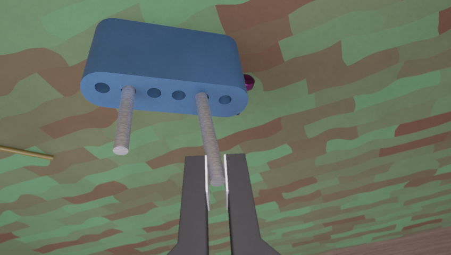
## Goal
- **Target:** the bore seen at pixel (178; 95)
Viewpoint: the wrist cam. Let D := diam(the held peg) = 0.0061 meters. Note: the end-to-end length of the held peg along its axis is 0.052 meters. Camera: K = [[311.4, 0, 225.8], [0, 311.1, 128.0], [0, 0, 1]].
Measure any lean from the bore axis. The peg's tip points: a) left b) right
a
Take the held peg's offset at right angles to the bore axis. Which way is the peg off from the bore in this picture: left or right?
right
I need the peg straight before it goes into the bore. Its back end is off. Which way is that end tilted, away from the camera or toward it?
Toward the camera.
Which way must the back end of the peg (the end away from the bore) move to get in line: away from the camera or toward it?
Away from the camera
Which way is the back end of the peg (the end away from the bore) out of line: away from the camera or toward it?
Toward it
